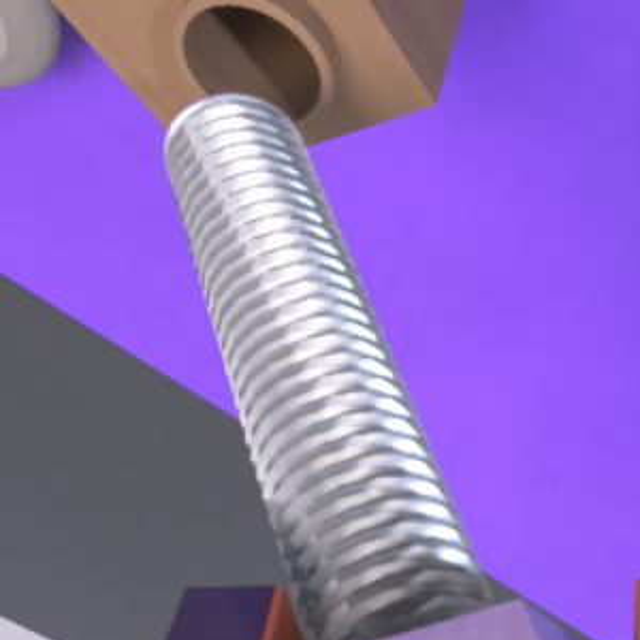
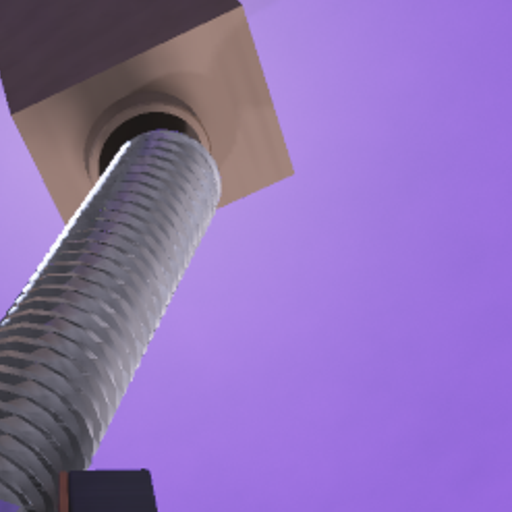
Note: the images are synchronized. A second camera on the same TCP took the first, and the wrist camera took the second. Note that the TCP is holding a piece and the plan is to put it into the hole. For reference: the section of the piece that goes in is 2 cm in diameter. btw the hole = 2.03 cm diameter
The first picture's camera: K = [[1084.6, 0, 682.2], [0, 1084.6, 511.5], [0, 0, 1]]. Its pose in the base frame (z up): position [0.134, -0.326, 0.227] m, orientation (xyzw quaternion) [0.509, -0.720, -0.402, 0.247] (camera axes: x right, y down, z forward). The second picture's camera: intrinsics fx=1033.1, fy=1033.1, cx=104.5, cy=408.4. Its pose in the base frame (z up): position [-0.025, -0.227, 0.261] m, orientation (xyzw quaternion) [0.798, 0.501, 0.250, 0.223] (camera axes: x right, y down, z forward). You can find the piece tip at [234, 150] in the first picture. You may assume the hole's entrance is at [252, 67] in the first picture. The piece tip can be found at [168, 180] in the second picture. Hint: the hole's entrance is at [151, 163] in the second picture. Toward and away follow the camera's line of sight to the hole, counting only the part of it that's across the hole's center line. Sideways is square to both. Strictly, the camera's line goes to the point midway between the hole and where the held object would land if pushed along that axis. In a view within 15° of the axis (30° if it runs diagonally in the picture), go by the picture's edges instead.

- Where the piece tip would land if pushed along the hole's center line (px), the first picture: [261, 88]
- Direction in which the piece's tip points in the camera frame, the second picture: [0.30, -0.60, 0.74]
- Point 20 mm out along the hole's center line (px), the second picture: [175, 212]
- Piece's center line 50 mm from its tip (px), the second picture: [75, 337]
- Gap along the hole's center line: 15 mm
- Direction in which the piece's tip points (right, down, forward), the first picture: [-0.42, -0.75, 0.51]
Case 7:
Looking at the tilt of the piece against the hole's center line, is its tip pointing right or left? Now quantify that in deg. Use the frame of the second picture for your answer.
Right, 25°
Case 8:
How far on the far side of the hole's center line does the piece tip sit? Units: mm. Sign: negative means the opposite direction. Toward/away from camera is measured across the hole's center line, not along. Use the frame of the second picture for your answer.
-3
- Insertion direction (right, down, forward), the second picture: [-0.18, -0.61, 0.78]
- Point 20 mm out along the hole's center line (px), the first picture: [214, 152]
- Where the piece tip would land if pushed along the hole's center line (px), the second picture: [150, 146]
